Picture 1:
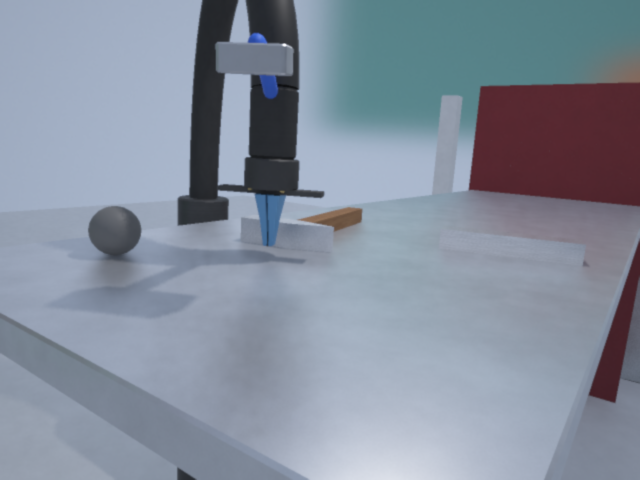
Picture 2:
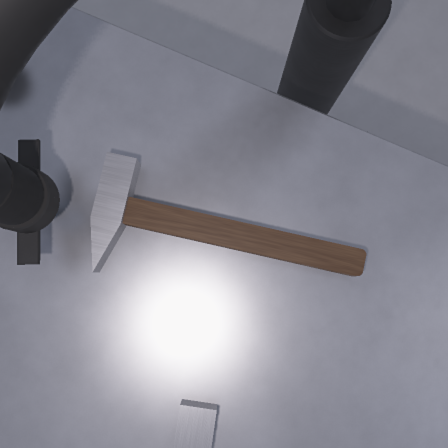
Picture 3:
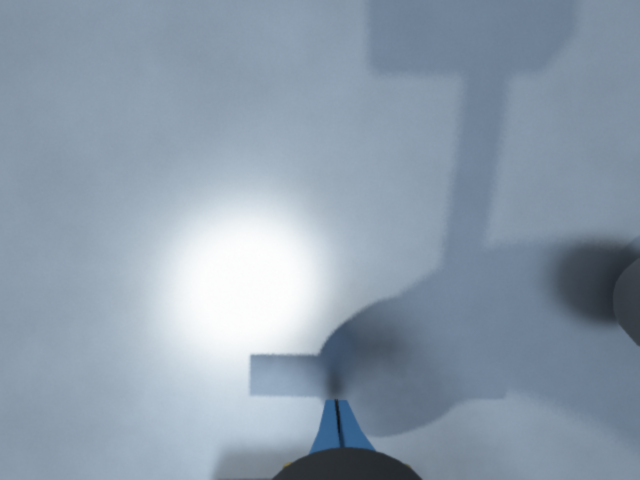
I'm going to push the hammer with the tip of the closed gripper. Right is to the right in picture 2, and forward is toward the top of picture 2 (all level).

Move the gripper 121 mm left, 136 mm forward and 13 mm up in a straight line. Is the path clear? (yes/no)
yes
